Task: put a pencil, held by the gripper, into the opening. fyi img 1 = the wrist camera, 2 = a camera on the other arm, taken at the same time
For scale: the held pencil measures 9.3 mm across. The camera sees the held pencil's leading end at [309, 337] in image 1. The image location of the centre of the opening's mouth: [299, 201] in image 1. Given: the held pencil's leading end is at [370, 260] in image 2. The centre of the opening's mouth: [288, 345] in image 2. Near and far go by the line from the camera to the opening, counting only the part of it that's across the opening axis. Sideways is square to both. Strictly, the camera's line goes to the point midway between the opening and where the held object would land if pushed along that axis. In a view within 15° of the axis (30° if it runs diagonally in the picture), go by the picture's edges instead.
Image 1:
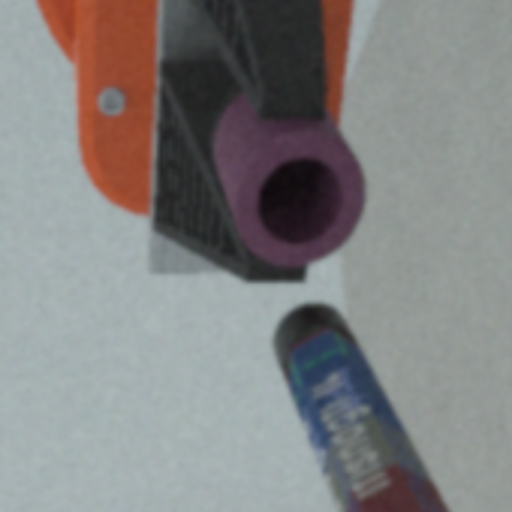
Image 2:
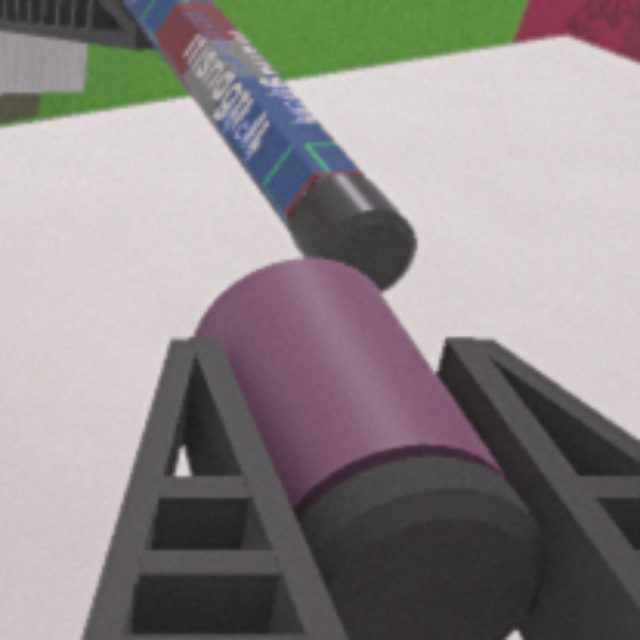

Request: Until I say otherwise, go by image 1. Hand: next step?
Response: Move the pencil 5.1 mm to the right and 10.6 mm nearer to the camera. Then push it straight in.
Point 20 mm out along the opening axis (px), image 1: [324, 255]
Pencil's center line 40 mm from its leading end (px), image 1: [375, 476]
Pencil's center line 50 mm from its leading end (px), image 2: [215, 64]
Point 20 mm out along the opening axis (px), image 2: [227, 232]
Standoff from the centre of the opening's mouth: 14.4 mm
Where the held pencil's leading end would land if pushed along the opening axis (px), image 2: [428, 344]
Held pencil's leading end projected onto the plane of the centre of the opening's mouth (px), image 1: [293, 294]
